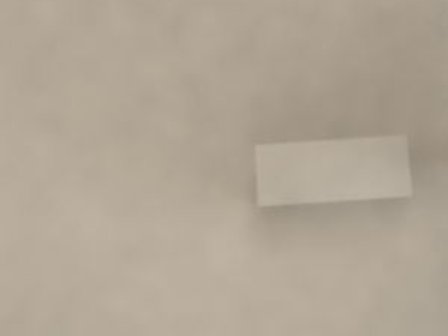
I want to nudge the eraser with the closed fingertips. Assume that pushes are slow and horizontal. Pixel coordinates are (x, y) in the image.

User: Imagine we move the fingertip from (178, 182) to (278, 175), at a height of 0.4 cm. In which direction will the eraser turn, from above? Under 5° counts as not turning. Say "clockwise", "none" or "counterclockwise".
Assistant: none
